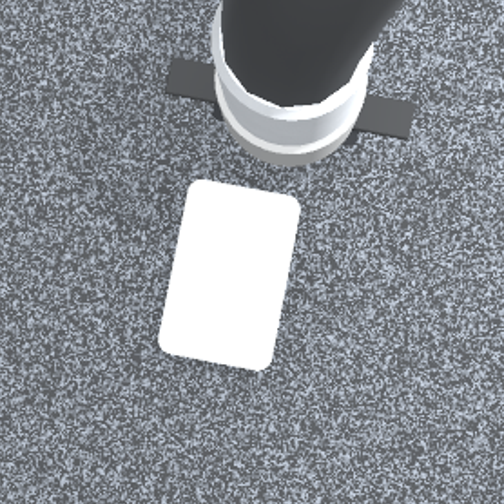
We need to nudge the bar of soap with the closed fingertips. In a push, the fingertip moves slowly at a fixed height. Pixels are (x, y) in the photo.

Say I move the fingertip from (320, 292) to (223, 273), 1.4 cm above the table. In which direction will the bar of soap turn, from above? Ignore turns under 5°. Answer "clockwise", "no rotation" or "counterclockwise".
no rotation
